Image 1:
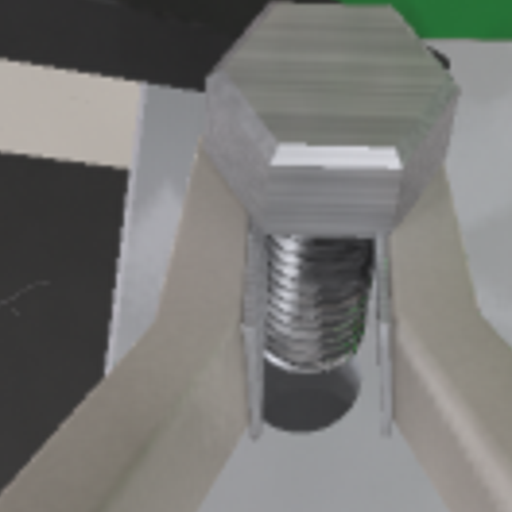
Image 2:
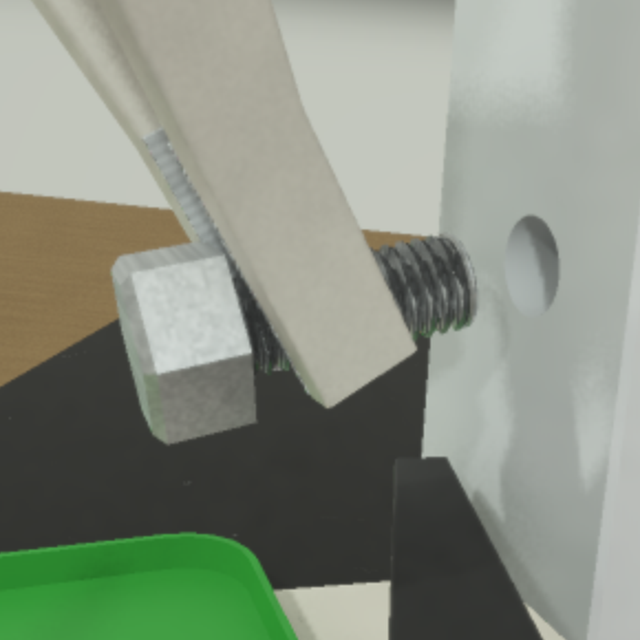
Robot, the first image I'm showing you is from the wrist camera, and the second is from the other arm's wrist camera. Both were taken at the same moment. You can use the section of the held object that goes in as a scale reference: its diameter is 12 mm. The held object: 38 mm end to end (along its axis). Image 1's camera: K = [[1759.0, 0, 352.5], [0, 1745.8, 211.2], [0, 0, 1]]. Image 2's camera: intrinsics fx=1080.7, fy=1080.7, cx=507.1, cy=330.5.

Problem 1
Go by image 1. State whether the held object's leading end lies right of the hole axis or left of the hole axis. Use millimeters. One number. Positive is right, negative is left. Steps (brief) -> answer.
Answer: Tip at [306, 327], hole at [301, 376]
Gap along the axis ≈ 9.5 mm
Pushed straight in, it lands at [310, 363]
Its miss has a component of 9.9 px right
Scale that way ≈ 9.47 px/mm
Offset = 9.9 / 9.47 = 1.0 mm
Answer: 1.0

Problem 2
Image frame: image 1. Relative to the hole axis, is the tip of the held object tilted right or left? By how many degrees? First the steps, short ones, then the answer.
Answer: Tip at [306, 327]
30 mm back along its center line: [328, 135]
If it were straight, that would be at [294, 187]
The difference has a component of 39.5 px right
At about 11.51 px/mm, that's 39.5 / 11.51 = 3.4 mm
Its back end leans asin(3.4 / 30) = 7° that way, so its tip points left
Answer: Left, 7°

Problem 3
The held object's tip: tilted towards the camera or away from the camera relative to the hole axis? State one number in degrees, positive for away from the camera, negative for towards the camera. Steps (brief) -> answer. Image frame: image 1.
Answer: If it were straight, the held object would be seen about 24° from end-on
It's seen about 35° from end-on
Its back end leans 35 - 24 = 11° away from the camera, so its tip points towards the camera
Answer: -11

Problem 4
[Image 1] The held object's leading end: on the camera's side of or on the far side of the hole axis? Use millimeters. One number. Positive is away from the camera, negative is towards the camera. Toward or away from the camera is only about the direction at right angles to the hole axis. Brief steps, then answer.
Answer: Image 1: tip at [306, 327], hole at [301, 376]
Image 2: tip at [459, 279], hole at [531, 266]
Let g be the gap along the axis, d the offset away from image 1's camera, and s the offset to the right in image 1
s ≈ 1.0 mm
In image 1 it looks 4.9 mm out along the axis: 0.38 g + 0.93 d - 0.01 s = 4.9
In image 2 it looks 8.7 mm out along the axis: 0.85 g + 0.05 d + 0.53 s = 8.7
Solving: g = 9.5 mm, d = 1.4 mm
Answer: 1.4

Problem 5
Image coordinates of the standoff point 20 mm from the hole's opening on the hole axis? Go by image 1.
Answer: [293, 297]

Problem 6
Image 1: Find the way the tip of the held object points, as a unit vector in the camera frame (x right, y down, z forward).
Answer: [-0.08, 0.62, 0.78]

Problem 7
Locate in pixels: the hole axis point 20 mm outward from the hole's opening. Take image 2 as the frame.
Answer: [382, 272]

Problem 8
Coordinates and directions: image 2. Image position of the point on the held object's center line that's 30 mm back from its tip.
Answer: [208, 334]

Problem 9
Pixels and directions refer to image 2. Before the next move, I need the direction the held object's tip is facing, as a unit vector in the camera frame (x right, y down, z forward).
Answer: [0.90, -0.22, 0.38]

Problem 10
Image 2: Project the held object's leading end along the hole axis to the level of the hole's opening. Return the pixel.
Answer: [526, 277]
